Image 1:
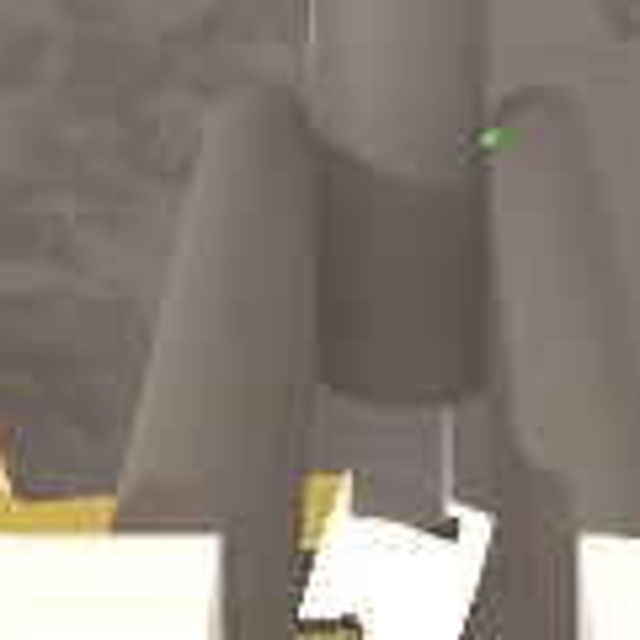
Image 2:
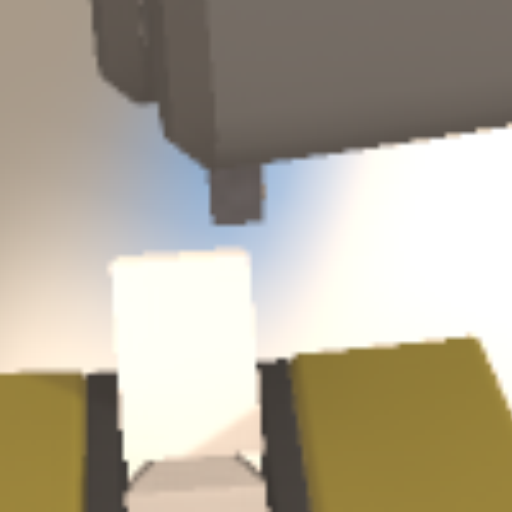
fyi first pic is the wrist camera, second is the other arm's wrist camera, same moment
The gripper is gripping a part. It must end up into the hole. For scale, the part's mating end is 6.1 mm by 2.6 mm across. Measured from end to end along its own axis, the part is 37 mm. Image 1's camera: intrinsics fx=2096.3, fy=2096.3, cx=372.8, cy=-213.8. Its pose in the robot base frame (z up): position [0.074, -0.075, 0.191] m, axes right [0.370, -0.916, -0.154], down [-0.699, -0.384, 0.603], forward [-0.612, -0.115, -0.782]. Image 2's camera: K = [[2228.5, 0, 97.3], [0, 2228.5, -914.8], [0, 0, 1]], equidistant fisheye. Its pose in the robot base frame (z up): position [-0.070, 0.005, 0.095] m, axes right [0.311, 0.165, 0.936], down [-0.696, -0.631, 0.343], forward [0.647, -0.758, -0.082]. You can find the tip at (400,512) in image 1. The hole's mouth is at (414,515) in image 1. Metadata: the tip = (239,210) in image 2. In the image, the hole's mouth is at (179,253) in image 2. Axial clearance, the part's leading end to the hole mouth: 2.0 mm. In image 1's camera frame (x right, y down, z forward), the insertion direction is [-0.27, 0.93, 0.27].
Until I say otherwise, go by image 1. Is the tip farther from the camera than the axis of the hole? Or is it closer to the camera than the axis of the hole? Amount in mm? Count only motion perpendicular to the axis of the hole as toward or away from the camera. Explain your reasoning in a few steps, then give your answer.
Image 1: tip at (400,512), hole at (414,515)
Image 2: tip at (239,210), hole at (179,253)
Let g be the gap along the axis, d the offset away from image 1's camera, and s the offset to the right in image 1
s ≈ -0.9 mm
In image 1 it looks -0.1 mm out along the axis: 0.84 g + 0.55 d = -0.1
In image 2 it looks 3.3 mm across the axis (right is positive): -1.0 d = 3.3
Solving: g = 2.0 mm, d = -3.3 mm
Final answer: closer, 3.3 mm

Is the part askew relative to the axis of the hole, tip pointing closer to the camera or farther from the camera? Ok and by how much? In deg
closer, 1°

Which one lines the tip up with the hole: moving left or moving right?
right

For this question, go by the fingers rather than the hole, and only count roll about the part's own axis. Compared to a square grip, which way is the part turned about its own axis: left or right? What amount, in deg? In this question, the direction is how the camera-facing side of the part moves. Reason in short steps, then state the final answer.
Across its tip, its midline runs from (355,505) to (446,518)
Square in the fingers, that would run from (353,511) to (447,512)
So it's rolled about 15° left
Final answer: left, 15°

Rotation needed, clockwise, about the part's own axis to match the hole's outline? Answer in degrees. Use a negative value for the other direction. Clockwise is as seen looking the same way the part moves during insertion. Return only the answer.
-4
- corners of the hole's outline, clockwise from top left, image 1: (373,487), (463,520), (456,545), (364,510)
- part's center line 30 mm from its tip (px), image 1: (400,70)
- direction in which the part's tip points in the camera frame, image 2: [0.08, 0.96, -0.26]
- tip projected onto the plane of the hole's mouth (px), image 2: (242,248)
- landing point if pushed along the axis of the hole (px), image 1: (391,538)
